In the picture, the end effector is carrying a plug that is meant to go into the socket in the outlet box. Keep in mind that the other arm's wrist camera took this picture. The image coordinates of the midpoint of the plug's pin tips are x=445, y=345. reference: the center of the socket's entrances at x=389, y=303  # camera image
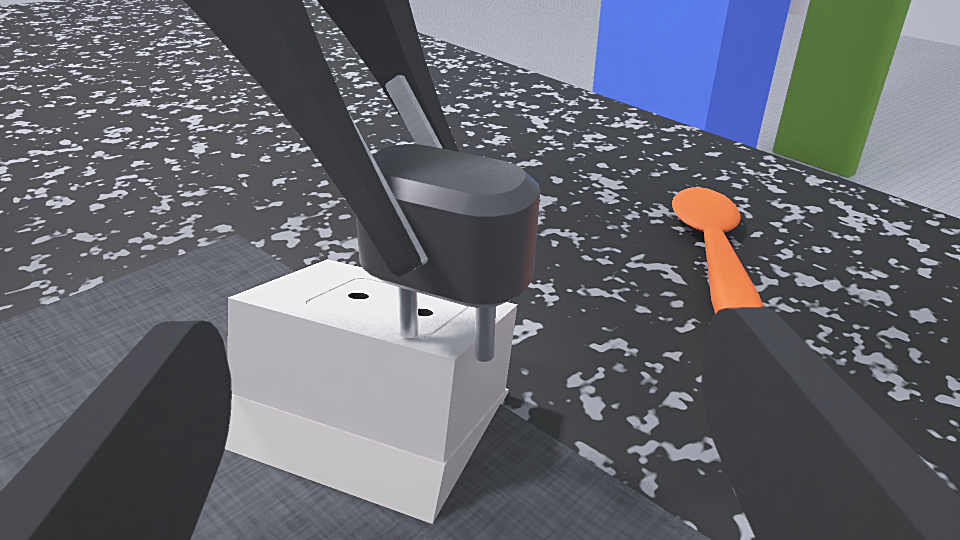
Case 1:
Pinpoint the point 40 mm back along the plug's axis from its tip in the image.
x=445, y=184
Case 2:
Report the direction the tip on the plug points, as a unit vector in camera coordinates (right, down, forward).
[-0.02, 0.85, 0.53]
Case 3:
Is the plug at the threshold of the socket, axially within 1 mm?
yes
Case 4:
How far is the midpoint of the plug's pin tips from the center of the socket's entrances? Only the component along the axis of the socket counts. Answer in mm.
1 mm
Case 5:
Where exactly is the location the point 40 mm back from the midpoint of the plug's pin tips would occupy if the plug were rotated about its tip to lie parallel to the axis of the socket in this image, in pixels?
x=464, y=170
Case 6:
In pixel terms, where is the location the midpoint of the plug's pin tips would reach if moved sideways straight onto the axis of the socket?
x=390, y=300
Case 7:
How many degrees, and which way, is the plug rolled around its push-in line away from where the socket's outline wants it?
2° clockwise.
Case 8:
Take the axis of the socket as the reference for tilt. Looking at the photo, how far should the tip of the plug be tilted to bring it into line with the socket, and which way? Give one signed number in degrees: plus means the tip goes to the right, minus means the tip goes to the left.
-6°
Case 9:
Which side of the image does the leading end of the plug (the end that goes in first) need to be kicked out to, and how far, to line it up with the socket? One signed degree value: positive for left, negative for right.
6°
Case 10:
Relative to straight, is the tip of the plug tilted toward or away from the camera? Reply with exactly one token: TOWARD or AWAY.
AWAY
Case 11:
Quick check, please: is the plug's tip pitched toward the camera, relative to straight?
No
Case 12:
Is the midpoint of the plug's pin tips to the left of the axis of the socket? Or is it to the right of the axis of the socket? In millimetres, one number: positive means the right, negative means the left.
14
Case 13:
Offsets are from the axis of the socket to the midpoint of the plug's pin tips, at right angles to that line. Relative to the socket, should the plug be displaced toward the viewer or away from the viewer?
Away from the viewer
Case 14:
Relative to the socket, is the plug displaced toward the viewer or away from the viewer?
Toward the viewer
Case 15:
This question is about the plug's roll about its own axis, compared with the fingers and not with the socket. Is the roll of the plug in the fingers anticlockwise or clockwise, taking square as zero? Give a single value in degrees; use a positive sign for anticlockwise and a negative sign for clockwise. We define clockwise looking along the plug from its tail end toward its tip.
0
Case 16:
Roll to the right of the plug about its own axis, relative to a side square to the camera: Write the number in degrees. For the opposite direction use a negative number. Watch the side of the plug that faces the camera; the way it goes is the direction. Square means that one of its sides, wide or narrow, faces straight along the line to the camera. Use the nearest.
-27
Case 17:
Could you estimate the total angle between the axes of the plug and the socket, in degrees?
16 deg
